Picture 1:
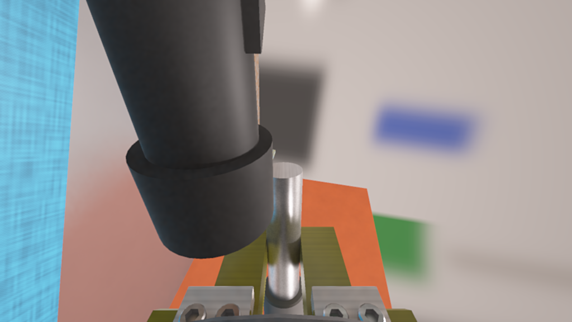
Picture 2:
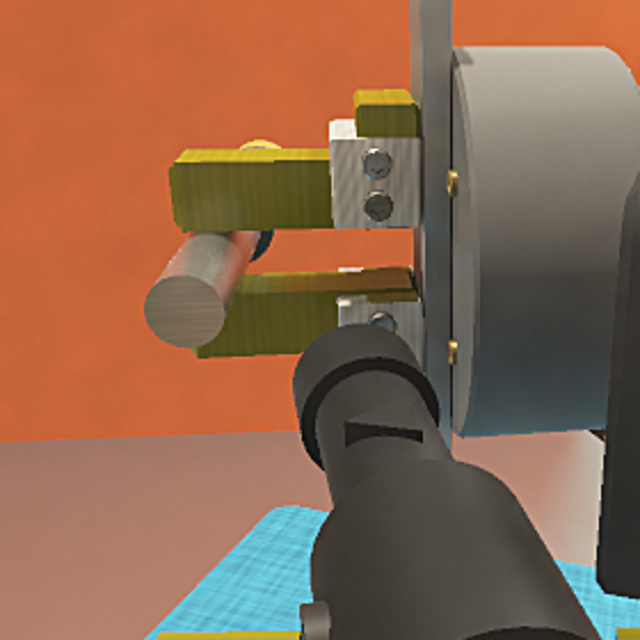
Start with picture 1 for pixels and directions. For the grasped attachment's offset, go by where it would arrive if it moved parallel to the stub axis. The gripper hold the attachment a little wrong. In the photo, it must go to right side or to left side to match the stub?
Right side
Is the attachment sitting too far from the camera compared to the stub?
No
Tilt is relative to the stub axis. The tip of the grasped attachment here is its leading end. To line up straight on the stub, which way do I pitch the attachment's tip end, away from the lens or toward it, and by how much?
Toward the lens, 9°
